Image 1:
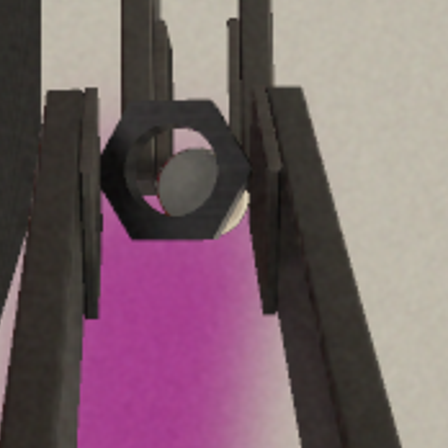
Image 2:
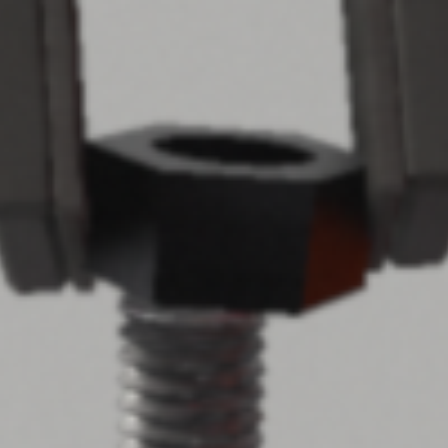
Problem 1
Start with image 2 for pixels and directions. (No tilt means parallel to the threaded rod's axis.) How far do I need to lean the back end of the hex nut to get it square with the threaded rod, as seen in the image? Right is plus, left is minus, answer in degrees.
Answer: -4°
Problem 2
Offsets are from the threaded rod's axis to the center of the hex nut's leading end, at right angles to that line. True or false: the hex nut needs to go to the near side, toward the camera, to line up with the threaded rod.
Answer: False
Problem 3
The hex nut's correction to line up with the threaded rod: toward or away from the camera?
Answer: Away
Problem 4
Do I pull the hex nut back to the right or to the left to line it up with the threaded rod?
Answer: left
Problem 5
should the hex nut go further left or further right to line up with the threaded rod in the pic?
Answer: further left
